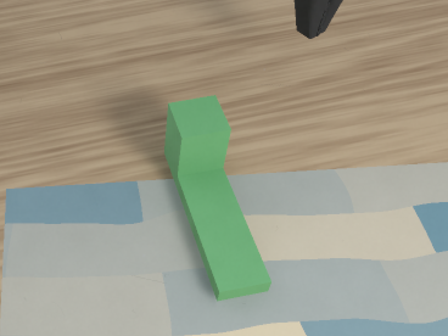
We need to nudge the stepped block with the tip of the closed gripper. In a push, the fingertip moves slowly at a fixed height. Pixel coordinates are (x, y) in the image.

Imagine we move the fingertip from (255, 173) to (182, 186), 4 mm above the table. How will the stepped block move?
It slides, and turns counterclockwise by about 25° (seen from above).
